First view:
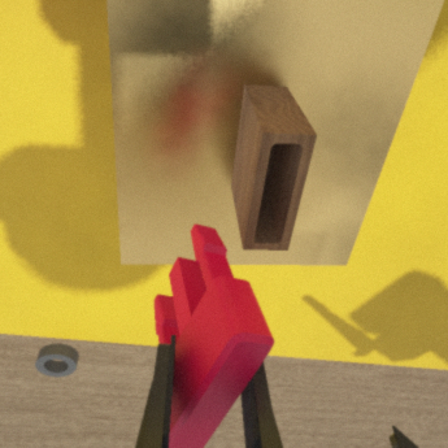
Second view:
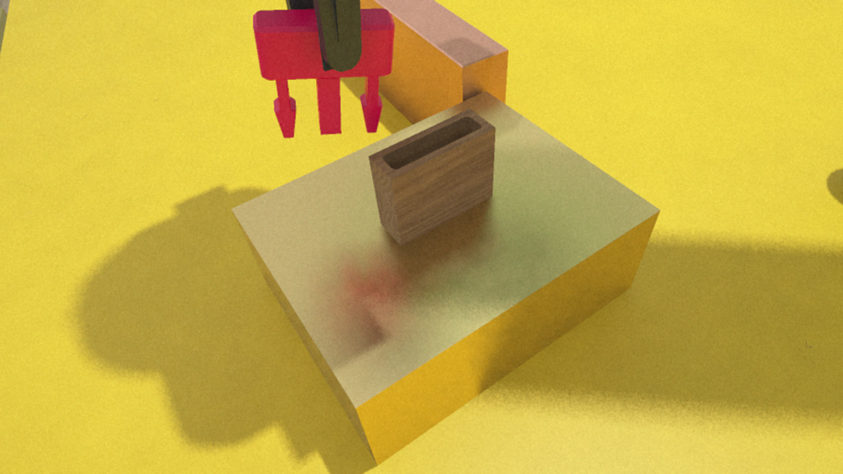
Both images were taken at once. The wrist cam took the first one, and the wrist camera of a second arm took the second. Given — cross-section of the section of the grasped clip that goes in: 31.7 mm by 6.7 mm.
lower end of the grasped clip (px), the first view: (183, 266)
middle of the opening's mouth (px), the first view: (276, 197)
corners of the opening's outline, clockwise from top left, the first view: (271, 143), (304, 144), (280, 243), (253, 243)
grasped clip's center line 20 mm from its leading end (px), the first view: (198, 328)
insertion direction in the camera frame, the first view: [-0.06, -0.50, 0.86]
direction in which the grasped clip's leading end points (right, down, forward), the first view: [-0.22, -0.41, 0.88]
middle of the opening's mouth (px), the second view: (433, 141)
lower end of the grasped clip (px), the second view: (330, 128)
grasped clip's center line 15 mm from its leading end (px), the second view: (328, 88)
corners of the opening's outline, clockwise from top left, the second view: (380, 157), (468, 115), (483, 126), (394, 170)
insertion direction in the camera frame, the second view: [0.07, 0.66, 0.74]
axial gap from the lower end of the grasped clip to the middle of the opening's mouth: 2.5 mm
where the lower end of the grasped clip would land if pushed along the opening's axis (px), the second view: (331, 134)
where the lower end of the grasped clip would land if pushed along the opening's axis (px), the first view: (183, 259)
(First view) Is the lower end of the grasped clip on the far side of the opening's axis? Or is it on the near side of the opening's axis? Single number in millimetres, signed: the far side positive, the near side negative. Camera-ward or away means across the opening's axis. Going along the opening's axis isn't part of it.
17.5
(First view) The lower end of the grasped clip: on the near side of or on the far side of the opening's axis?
far side
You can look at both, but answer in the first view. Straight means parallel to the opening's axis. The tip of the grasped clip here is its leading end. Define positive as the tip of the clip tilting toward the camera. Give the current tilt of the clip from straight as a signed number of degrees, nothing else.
-4
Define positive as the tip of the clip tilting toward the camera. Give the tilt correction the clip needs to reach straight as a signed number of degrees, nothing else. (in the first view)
4
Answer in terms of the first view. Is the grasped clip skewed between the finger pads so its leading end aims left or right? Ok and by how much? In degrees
left, 12°
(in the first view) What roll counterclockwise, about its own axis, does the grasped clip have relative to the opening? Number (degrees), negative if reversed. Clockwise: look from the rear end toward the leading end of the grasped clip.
-22
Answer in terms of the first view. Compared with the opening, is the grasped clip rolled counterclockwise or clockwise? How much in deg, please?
clockwise, 22°
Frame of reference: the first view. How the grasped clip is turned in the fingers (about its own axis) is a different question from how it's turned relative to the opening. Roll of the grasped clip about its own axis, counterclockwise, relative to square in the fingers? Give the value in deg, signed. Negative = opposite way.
-22
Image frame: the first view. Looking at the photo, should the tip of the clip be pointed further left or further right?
It should be pointed further right.
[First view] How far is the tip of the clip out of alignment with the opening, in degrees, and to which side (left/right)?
10 degrees, left
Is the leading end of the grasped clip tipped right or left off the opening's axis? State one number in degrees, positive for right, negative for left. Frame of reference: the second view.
-9
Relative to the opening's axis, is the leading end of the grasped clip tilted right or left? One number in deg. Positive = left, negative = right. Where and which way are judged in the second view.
9
